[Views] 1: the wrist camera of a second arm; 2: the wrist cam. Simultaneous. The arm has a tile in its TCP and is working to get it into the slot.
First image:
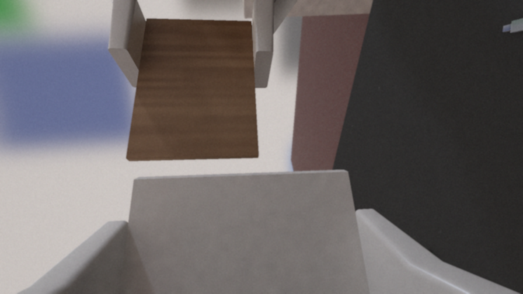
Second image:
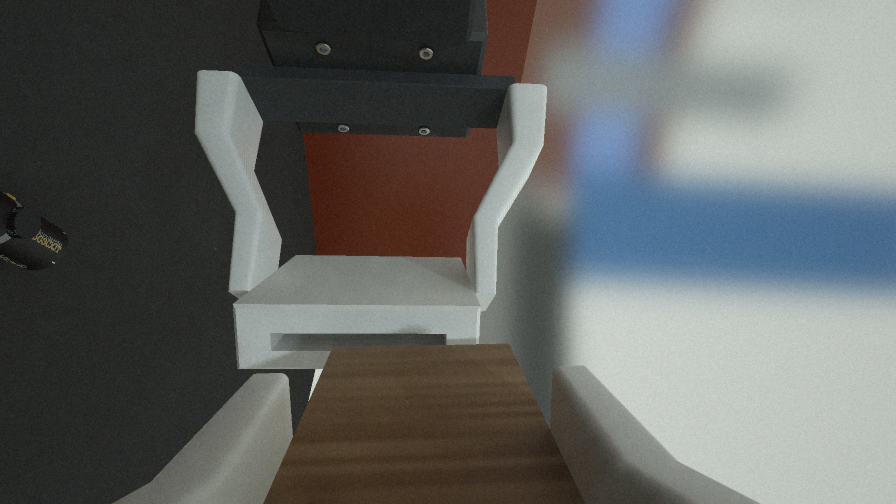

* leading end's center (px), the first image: (194, 158)
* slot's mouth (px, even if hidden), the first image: (243, 180)
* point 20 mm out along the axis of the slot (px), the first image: (242, 127)
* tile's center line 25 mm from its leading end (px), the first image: (197, 96)
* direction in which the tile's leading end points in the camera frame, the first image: [0.06, 0.93, -0.37]
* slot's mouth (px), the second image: (359, 342)
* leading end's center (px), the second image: (421, 350)
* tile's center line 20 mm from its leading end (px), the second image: (422, 391)
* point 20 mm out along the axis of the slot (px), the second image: (347, 378)
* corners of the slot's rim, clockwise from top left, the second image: (270, 333), (446, 333), (446, 351), (271, 351)
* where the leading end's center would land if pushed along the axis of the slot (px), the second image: (421, 337)
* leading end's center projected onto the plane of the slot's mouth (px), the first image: (193, 181)
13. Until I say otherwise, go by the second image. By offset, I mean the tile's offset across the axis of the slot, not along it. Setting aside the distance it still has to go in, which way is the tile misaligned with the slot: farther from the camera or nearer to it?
Nearer
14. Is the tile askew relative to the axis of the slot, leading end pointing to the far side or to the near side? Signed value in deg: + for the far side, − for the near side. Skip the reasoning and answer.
-0.7
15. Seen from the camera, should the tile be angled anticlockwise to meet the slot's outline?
No
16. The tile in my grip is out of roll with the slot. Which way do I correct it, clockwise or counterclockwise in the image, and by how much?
Clockwise, by 1.5°.
